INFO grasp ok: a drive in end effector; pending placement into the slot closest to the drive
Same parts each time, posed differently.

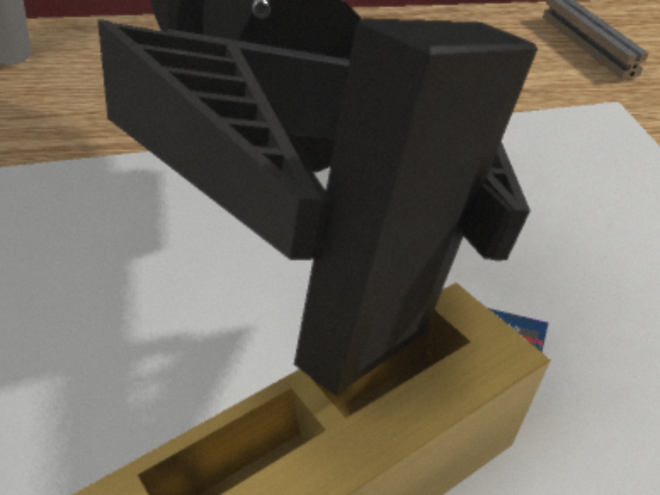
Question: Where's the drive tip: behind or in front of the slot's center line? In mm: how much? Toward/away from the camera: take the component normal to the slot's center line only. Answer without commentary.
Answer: 2 mm in front

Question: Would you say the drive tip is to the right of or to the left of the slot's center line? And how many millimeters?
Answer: 9 mm left

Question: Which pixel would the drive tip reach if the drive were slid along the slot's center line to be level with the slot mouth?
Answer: (364, 364)

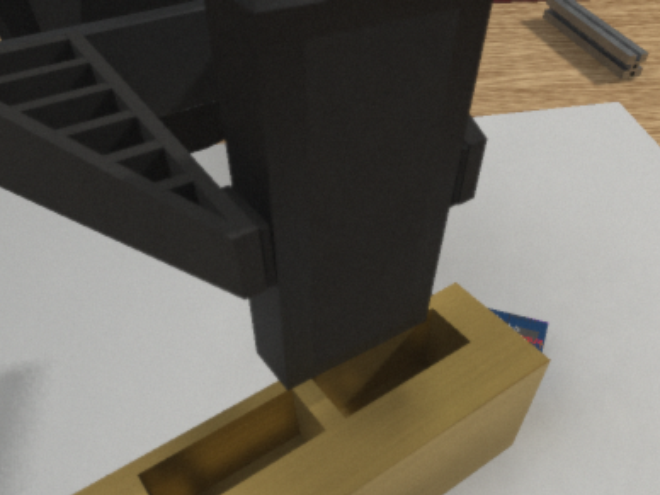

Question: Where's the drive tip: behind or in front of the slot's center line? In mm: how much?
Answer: 8 mm in front

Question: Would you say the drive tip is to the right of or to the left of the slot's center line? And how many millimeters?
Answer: 14 mm left

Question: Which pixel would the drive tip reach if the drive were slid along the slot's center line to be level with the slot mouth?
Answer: (346, 379)

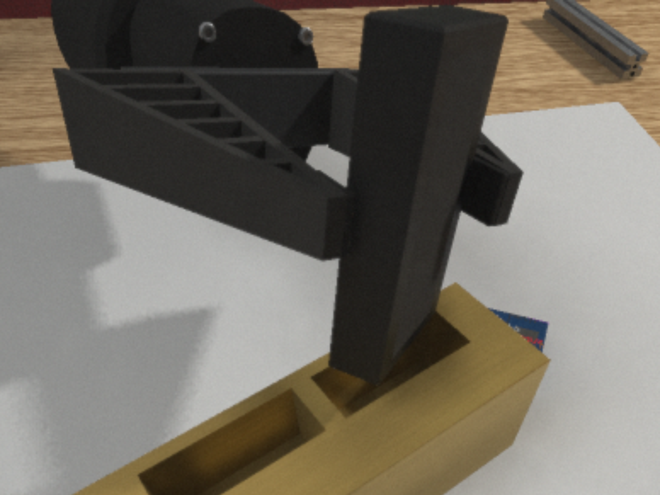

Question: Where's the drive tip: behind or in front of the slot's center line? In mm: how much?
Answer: 3 mm behind

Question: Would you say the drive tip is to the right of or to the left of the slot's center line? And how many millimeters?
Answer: 2 mm left

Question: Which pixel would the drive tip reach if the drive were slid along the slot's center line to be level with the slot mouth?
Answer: (385, 351)
